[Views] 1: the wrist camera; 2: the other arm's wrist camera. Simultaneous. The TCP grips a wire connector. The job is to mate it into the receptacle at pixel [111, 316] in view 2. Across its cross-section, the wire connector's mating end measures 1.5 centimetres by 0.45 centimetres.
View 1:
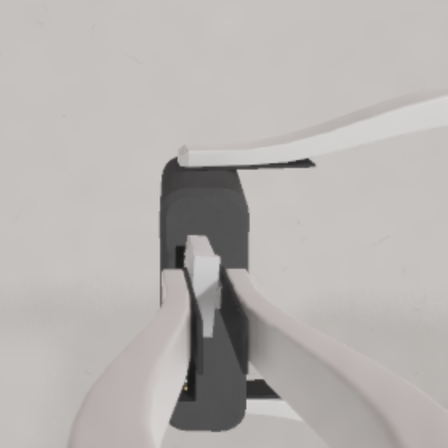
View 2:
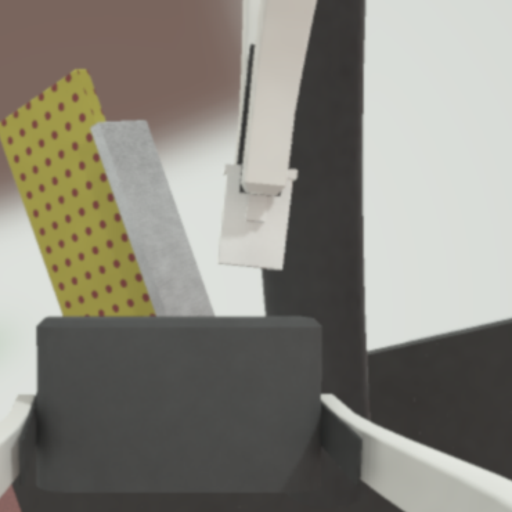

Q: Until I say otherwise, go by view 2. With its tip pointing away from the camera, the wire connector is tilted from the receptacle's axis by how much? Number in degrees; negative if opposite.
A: 3
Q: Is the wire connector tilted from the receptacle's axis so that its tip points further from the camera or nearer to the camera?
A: further
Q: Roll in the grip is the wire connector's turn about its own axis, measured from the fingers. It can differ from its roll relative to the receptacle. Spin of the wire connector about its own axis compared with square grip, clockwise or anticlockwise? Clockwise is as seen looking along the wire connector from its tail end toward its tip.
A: clockwise
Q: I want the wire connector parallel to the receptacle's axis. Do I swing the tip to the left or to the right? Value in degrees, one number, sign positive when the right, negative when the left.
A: 6
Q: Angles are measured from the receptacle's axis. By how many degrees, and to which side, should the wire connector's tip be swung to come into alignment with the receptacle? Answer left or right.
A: 6 degrees, right
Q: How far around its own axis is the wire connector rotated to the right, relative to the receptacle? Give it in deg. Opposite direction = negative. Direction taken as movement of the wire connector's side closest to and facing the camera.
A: -6
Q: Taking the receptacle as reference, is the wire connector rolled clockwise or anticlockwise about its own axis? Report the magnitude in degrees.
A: 6° clockwise
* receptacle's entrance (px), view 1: (185, 373)
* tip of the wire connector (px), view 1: (194, 267)
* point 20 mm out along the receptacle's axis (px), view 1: (187, 414)
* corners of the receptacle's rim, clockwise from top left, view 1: (175, 344), (196, 344), (196, 401), (175, 401)
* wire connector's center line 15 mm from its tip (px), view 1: (199, 285)
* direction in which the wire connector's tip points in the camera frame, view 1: [0.02, -0.13, 0.99]
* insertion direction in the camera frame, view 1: [0.07, -0.23, 0.97]
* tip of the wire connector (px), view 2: (248, 266)
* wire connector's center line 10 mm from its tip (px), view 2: (253, 224)
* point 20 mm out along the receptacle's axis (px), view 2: (111, 232)
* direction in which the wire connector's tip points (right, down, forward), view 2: [-0.10, 0.99, 0.09]
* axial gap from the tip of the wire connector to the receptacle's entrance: 11.9 mm
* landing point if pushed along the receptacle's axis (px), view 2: (248, 316)
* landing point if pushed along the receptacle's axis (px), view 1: (192, 250)
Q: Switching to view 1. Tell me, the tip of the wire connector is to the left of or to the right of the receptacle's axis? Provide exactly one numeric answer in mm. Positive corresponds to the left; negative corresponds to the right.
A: -3.1
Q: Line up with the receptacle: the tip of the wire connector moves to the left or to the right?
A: left
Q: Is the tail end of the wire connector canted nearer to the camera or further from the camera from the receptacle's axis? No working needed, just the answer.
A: nearer
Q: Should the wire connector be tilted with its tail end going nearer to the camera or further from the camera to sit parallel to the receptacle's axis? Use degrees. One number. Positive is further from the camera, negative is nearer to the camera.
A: 5
